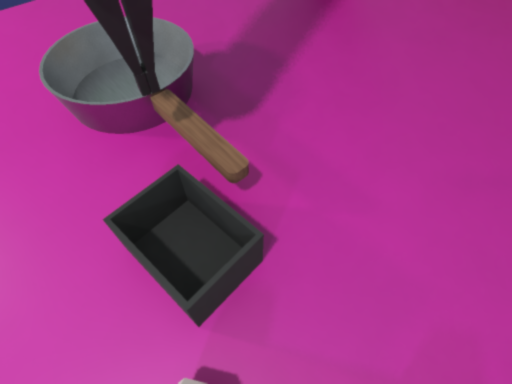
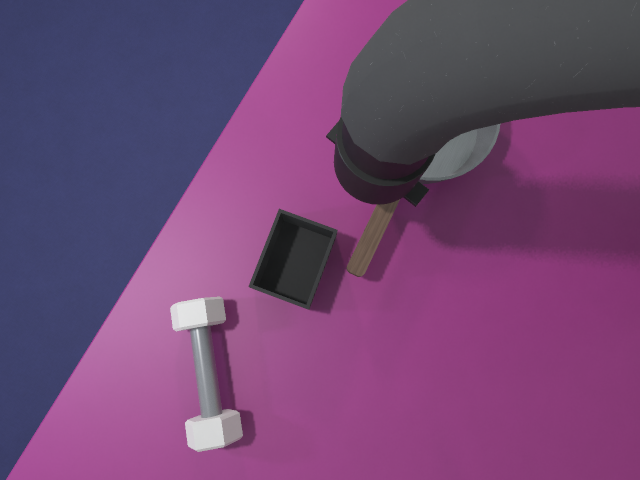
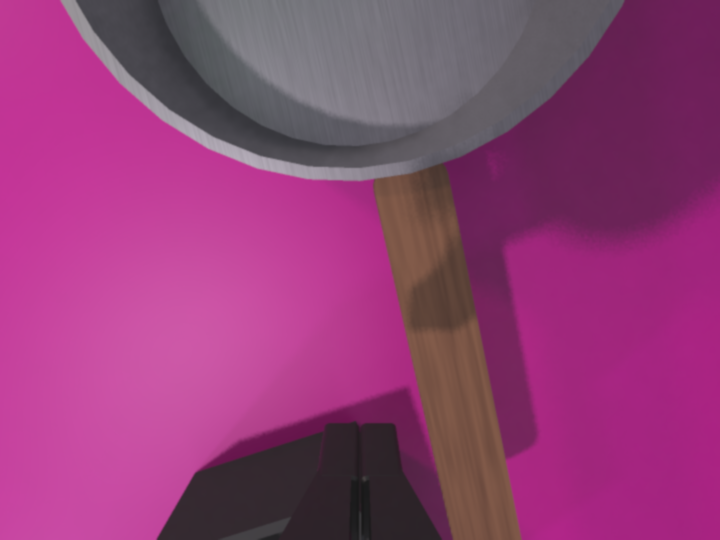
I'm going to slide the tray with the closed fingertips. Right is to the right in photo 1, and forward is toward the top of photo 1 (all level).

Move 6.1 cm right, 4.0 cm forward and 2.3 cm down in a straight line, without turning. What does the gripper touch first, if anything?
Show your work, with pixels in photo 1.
Path of the gripper's tip: [149, 89] to [230, 81]
Height above the table: 9.7 cm to 7.5 cm
Nothing is in the way.
Answer: Nothing
